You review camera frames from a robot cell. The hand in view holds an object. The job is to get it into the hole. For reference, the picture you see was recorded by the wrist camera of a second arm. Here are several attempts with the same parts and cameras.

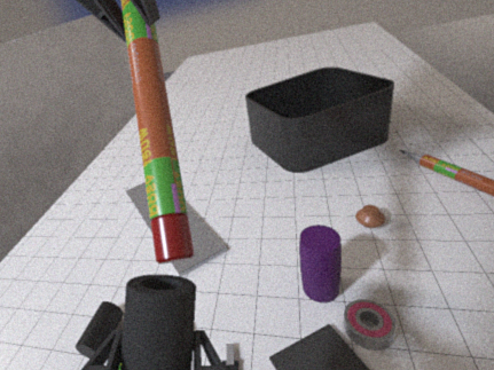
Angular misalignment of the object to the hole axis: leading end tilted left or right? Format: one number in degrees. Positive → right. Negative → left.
12.1
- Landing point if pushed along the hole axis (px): (174, 284)
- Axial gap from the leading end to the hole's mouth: 7 mm

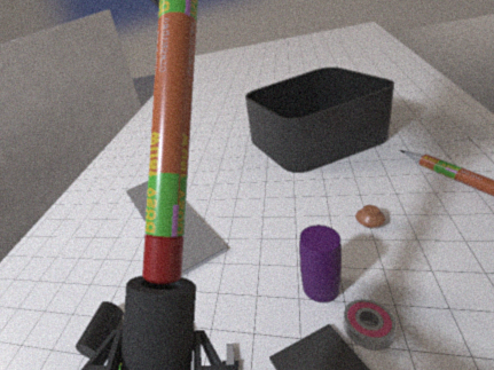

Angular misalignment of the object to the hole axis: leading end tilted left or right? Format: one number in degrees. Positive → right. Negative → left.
0.0

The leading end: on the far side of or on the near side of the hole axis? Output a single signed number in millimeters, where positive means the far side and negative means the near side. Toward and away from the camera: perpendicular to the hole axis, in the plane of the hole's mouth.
0
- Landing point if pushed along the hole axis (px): (161, 283)
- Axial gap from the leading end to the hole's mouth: 2 mm

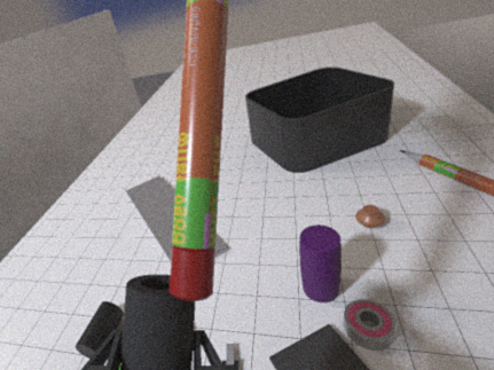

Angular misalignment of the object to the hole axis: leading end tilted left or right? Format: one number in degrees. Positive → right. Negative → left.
0.0

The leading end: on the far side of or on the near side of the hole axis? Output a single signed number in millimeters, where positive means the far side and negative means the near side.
-10
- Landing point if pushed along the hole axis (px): (190, 295)
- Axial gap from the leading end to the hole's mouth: 0 mm

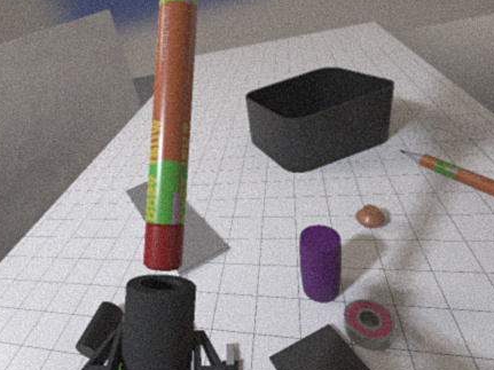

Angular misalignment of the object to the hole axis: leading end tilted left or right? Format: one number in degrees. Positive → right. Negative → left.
0.0

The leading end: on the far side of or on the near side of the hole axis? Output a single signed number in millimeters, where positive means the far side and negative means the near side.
0
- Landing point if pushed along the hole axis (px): (161, 283)
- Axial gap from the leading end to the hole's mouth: 5 mm

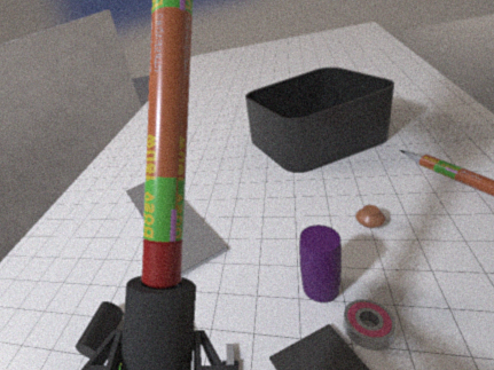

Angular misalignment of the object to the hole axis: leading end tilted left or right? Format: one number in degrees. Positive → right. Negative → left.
1.2

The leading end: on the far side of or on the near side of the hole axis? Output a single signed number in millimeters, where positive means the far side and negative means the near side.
0
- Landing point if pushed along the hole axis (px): (161, 283)
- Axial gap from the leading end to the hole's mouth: 0 mm

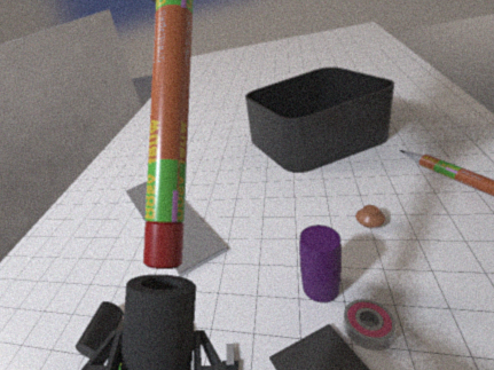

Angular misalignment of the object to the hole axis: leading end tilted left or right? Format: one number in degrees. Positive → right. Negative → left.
0.9

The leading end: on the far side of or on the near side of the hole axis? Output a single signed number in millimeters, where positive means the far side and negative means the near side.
0
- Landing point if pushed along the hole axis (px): (161, 283)
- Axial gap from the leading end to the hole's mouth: 6 mm

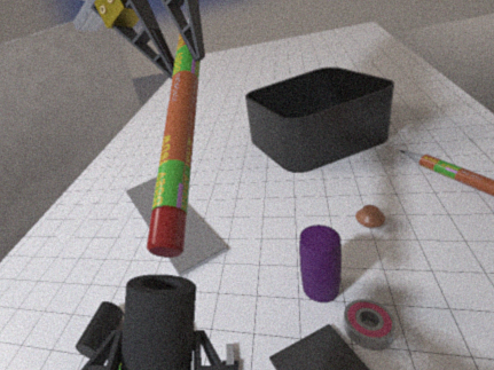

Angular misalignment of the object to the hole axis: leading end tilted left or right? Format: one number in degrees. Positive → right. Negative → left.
-3.3

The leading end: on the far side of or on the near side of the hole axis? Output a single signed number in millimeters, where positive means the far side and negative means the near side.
4
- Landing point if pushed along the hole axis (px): (163, 279)
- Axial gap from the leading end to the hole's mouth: 9 mm

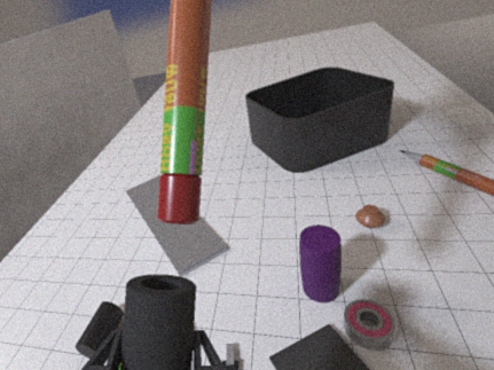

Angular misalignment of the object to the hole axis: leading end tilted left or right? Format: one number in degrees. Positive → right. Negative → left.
0.0

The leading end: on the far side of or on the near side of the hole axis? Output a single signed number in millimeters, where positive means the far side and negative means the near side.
-7
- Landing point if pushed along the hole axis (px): (174, 291)
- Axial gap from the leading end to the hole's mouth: 21 mm
